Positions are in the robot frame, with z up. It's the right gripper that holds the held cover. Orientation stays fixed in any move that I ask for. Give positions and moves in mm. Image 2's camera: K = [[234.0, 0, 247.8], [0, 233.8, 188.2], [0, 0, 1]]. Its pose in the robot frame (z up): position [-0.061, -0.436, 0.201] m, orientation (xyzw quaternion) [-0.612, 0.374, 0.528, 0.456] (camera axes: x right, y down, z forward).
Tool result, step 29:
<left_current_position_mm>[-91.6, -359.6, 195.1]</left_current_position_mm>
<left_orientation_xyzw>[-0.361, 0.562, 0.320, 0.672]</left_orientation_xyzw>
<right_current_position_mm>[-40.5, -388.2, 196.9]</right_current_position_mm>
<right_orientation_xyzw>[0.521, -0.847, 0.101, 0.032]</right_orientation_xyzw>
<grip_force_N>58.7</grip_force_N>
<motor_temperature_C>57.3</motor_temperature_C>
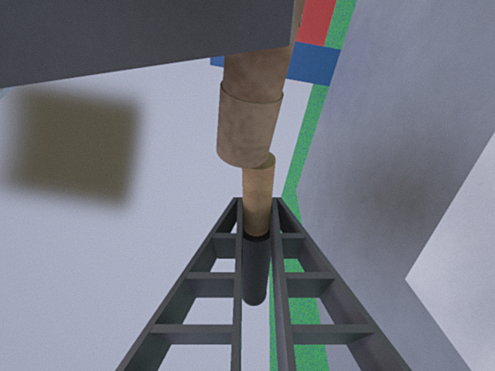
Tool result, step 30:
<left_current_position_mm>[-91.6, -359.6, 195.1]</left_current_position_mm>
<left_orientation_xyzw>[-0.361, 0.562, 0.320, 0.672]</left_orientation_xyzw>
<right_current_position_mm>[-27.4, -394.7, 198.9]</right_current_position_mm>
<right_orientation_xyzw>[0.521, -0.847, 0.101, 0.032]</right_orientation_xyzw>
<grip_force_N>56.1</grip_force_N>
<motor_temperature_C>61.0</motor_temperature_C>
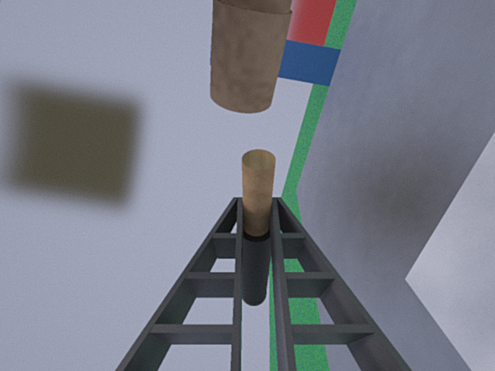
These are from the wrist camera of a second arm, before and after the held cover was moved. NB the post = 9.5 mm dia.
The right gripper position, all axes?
[-27.4, -394.7, 198.9]
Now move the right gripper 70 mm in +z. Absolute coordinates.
[-27.4, -394.7, 268.9]
